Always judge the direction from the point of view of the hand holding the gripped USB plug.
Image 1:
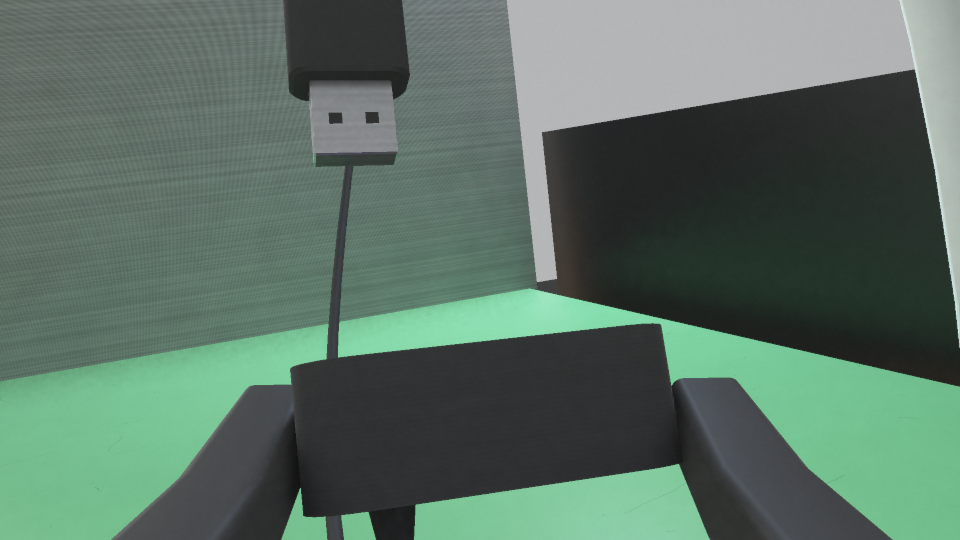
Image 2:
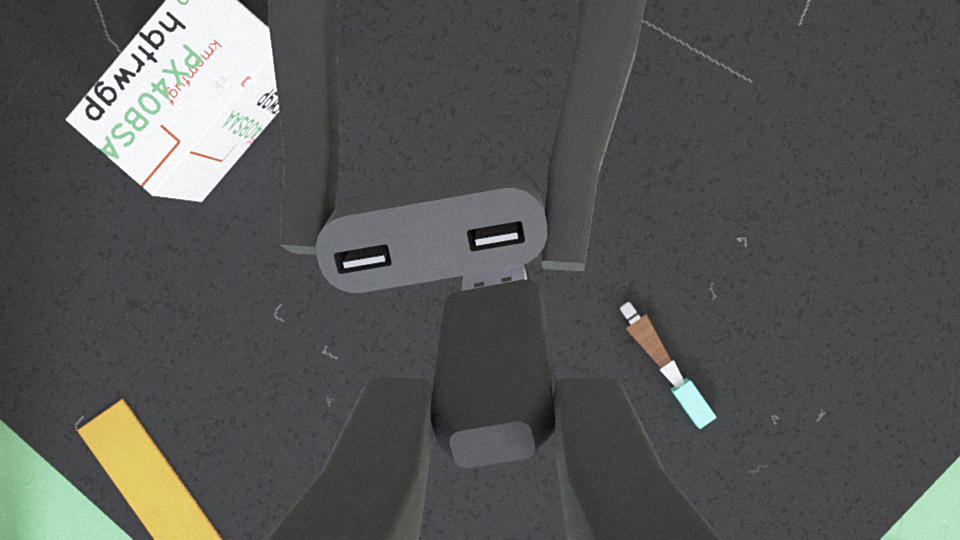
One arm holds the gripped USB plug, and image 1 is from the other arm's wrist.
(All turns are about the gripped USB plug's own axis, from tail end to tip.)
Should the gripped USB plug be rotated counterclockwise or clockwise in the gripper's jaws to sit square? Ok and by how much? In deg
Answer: 12 deg clockwise
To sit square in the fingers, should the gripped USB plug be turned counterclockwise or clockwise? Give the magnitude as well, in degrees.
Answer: 12 deg clockwise
